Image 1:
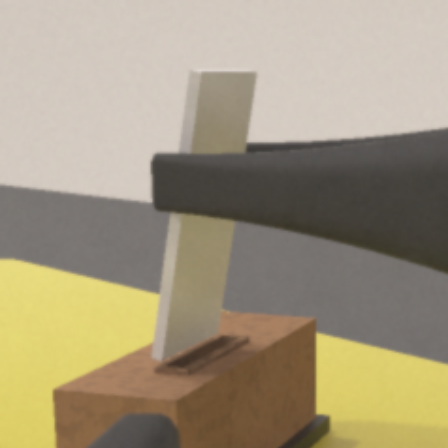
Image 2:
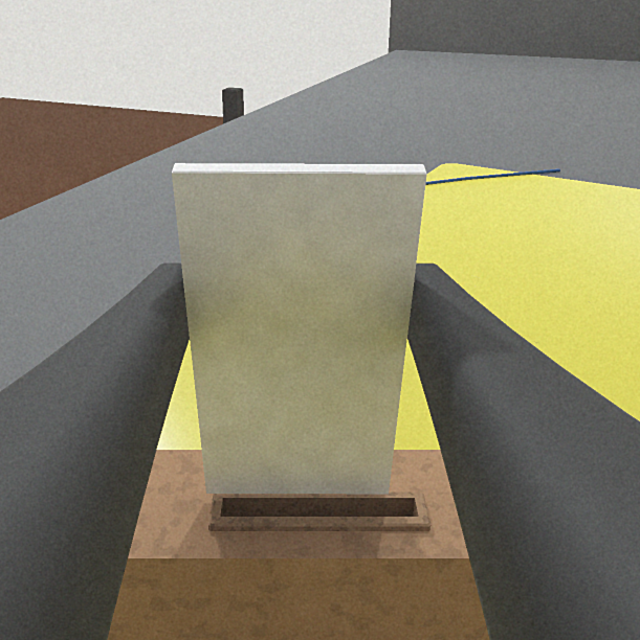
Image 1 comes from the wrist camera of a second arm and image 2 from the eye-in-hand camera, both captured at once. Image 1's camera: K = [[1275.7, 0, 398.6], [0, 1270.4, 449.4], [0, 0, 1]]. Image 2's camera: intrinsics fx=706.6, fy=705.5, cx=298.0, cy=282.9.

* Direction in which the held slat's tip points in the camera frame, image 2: [0.00, 0.82, 0.57]
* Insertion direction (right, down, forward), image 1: [-0.02, 0.96, 0.30]
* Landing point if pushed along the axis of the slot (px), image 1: (186, 353)
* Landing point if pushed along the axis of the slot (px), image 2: (297, 495)
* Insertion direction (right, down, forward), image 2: [0.00, 0.91, 0.42]
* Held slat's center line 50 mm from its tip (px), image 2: (298, 266)
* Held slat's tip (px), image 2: (297, 488)
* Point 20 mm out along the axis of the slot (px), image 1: (202, 269)

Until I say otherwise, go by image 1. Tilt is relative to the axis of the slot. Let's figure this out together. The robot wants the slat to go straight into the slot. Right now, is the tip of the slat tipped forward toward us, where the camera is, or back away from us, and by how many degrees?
Back away from us, 4 degrees.

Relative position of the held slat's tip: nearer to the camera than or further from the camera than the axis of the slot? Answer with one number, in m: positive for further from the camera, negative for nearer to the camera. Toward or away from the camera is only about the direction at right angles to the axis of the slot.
-0.0025

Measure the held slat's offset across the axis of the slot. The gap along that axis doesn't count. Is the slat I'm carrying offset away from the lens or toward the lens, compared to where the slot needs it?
It's offset toward the lens.
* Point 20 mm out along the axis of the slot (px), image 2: (320, 417)

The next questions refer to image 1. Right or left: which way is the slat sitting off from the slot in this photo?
left
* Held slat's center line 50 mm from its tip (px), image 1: (215, 140)
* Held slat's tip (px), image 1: (186, 345)

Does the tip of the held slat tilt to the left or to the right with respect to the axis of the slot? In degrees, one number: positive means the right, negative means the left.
-9
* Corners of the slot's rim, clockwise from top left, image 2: (222, 497), (414, 497), (418, 516), (220, 516)
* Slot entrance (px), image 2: (319, 507)
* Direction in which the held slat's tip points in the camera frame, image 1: [-0.19, 0.93, 0.33]
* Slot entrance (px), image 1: (204, 350)
